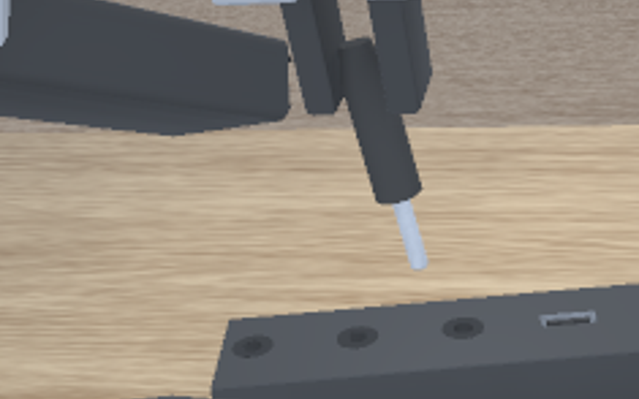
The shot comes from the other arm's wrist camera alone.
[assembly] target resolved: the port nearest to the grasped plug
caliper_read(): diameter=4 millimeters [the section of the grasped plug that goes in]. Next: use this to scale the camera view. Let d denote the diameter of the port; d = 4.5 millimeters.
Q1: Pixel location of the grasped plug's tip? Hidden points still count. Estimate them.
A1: (420, 267)

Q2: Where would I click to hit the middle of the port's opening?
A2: (463, 328)

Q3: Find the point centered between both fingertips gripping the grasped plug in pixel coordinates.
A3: (371, 98)

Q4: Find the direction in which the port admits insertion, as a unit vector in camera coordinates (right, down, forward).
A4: [0.09, 0.92, 0.38]

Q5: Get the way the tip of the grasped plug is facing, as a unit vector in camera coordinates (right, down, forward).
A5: [0.26, 0.90, 0.34]

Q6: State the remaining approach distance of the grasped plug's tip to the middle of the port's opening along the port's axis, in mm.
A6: 15.5 mm

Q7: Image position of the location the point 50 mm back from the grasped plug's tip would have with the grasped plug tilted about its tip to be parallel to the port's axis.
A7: (398, 49)

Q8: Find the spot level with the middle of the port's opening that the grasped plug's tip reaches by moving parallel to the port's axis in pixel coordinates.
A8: (426, 328)

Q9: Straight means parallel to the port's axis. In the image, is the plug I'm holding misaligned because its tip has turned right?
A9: Yes

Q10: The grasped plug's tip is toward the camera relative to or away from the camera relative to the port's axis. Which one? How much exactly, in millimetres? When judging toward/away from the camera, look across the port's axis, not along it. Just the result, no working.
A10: Away, 1.3 mm

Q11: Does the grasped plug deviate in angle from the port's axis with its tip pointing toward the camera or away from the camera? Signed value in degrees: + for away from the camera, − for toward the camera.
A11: -2

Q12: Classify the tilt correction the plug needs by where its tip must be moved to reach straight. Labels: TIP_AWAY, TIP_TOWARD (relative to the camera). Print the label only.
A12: TIP_AWAY
